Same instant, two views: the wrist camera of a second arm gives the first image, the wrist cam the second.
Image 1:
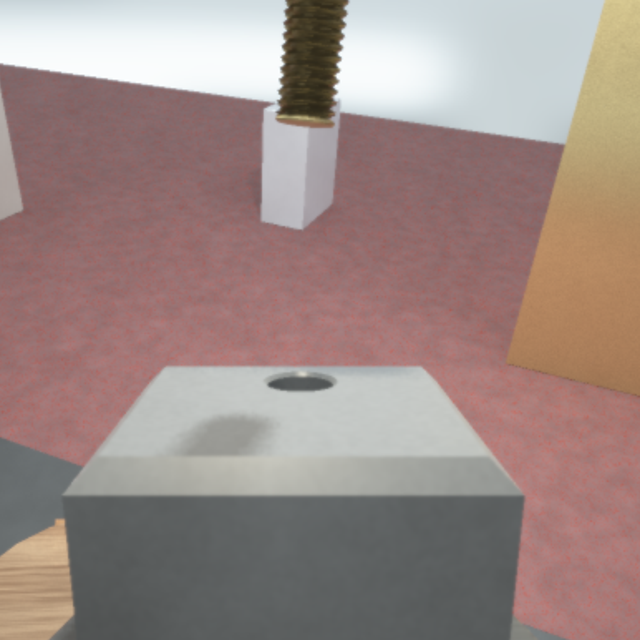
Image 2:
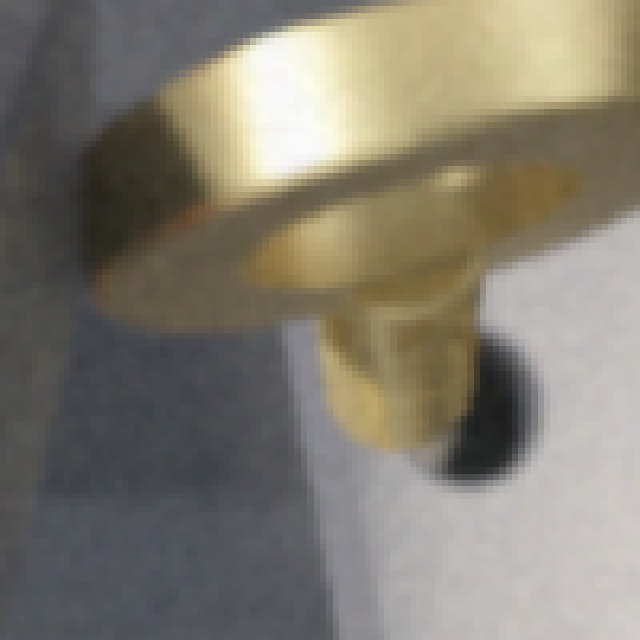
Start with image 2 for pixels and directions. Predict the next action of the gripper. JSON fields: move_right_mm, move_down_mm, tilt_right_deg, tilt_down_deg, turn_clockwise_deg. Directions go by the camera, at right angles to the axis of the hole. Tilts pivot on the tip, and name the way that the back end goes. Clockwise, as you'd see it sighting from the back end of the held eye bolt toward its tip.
{"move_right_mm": 3.9, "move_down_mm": -0.5, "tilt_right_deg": 1, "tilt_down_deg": 6, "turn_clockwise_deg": 0}
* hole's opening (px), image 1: [300, 381]
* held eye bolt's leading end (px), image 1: [304, 124]
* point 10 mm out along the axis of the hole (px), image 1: [300, 281]
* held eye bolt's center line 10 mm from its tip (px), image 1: [316, 8]
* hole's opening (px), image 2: [469, 405]
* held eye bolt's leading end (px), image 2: [398, 374]
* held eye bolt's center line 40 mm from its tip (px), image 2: [401, 79]
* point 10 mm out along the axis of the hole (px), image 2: [479, 389]
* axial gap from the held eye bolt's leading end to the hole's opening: 25 mm
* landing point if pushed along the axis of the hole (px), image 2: [387, 417]
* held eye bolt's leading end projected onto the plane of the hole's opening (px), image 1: [303, 371]
